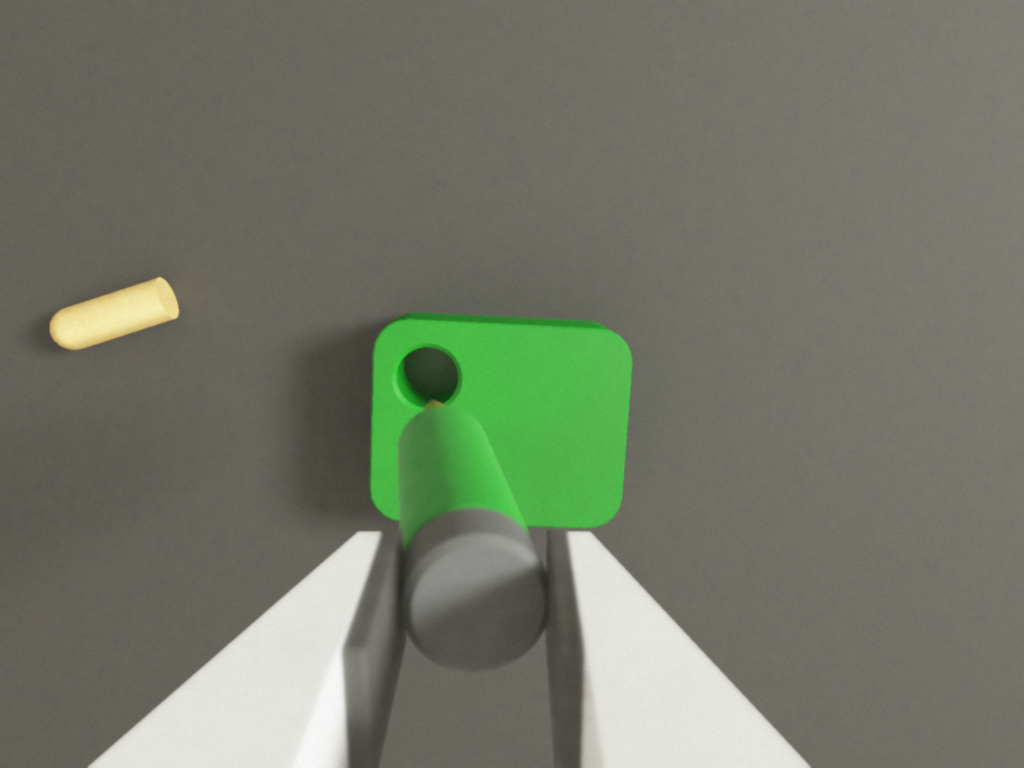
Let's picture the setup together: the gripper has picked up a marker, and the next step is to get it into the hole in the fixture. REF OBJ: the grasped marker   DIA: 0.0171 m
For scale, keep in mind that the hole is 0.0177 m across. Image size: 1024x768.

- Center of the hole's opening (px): (427, 378)
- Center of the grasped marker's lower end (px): (432, 402)
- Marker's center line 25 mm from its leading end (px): (438, 429)
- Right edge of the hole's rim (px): (458, 378)
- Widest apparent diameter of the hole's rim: 62 px
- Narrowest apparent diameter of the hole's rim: 61 px
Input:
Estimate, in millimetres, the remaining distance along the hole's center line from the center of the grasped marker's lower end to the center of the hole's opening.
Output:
Unclear when looking along the axis: about 35 to 59 mm. A look from the side would help.
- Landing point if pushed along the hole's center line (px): (440, 377)
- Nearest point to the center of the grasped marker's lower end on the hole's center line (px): (416, 404)
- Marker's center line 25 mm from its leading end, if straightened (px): (425, 425)
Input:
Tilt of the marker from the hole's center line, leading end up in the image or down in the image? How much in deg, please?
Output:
2° up
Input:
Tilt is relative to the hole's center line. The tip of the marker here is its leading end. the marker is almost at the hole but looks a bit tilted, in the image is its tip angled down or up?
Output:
its tip is angled up.
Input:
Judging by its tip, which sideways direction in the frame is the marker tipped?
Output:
Left
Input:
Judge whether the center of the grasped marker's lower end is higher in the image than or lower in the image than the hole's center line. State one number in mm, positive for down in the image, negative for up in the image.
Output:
-0.3
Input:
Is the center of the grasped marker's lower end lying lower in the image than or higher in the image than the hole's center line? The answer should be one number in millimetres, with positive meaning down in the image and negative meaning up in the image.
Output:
-0.3
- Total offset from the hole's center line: 3.7 mm
